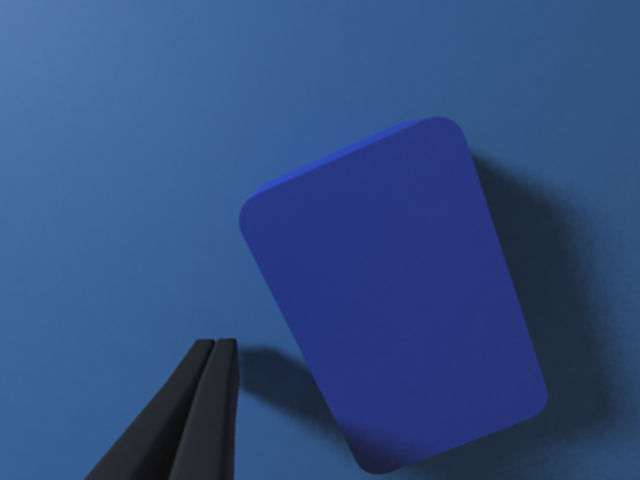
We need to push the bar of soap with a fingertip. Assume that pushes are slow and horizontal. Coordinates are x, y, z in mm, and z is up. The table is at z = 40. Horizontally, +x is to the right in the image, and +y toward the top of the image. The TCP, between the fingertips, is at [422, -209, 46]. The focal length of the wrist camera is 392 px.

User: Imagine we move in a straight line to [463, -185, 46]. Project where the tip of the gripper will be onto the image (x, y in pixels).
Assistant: [358, 278]

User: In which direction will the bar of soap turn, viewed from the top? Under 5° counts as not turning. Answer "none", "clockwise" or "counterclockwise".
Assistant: clockwise
